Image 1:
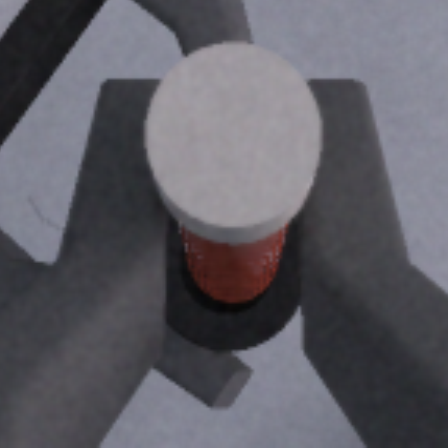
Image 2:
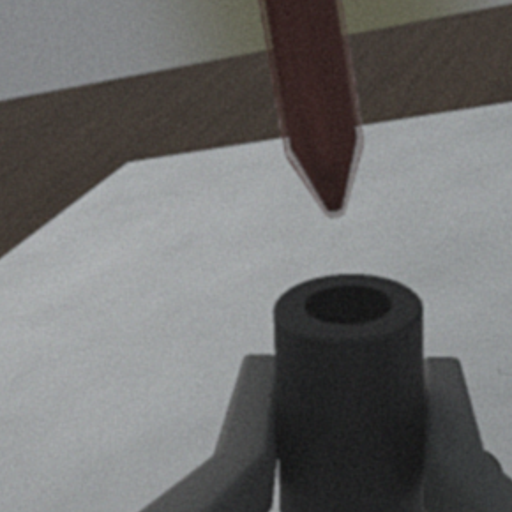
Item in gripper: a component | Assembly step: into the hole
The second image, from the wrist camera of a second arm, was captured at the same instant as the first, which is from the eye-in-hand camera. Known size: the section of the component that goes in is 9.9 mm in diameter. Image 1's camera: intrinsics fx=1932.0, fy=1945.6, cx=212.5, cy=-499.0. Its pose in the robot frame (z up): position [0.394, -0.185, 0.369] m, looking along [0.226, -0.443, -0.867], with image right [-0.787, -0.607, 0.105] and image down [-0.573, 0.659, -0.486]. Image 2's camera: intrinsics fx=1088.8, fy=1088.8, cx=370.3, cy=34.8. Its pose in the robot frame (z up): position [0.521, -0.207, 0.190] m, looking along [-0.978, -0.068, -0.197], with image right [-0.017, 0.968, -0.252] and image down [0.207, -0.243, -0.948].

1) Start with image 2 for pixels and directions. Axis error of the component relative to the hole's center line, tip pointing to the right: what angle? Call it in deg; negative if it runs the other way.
+8
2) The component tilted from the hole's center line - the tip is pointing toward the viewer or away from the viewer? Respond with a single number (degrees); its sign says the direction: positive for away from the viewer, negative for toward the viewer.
+3
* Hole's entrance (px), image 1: (227, 262)
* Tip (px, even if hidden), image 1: (233, 259)
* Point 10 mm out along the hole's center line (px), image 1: (223, 267)
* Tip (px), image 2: (335, 214)
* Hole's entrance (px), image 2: (348, 304)
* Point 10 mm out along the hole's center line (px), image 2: (347, 230)
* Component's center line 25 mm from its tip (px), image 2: (304, 22)
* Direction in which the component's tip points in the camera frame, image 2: [0.14, 0.96, 0.26]
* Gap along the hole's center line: 12.0 mm
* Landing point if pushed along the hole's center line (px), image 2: (337, 302)
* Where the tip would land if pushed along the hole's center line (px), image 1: (237, 254)
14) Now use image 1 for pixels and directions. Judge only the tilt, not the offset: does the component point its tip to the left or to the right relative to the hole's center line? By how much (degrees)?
Left, 2 degrees
